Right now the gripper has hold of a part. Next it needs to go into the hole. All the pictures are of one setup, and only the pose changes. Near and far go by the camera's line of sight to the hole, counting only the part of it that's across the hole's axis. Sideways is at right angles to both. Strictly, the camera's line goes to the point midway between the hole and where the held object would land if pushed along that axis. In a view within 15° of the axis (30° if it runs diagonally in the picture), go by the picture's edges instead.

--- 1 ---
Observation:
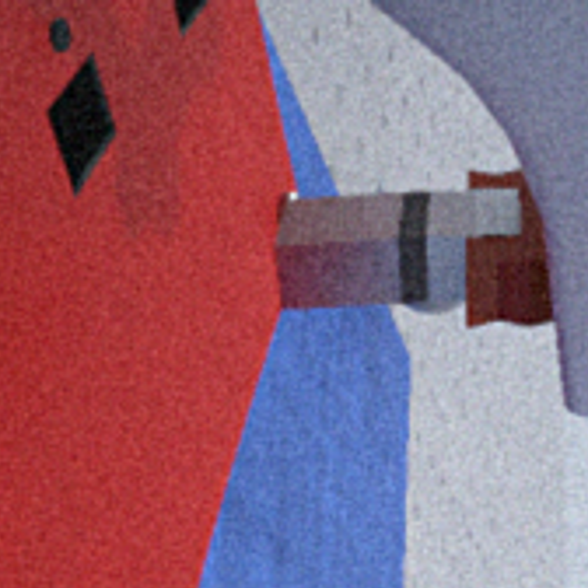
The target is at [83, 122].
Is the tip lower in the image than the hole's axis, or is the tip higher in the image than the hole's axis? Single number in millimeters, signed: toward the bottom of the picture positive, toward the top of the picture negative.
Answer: 9
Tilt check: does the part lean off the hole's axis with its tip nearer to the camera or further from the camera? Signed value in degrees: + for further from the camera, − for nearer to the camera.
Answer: -7
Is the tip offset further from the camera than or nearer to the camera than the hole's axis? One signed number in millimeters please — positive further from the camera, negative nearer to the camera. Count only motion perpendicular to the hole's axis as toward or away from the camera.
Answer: 5
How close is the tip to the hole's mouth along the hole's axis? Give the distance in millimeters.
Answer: 10 mm

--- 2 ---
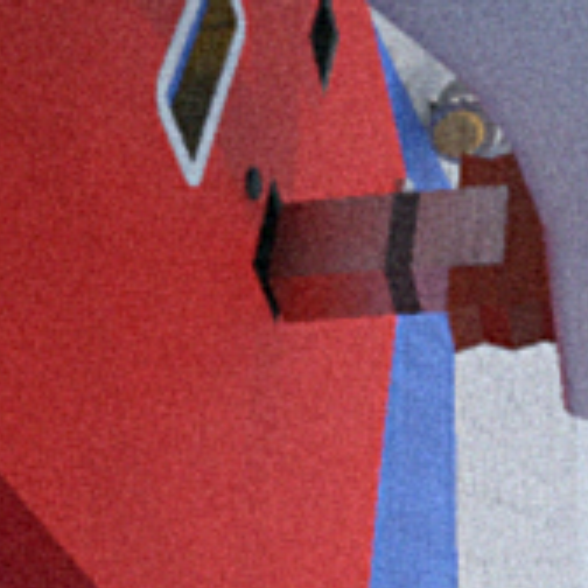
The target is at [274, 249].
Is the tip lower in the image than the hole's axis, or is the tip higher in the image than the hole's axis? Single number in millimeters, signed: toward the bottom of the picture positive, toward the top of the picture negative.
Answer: 1
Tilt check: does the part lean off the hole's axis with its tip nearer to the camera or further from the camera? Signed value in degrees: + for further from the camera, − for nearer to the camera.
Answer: 0
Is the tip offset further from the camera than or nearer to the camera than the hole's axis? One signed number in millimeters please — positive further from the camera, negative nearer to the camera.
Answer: 1
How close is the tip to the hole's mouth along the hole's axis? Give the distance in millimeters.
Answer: 0 mm
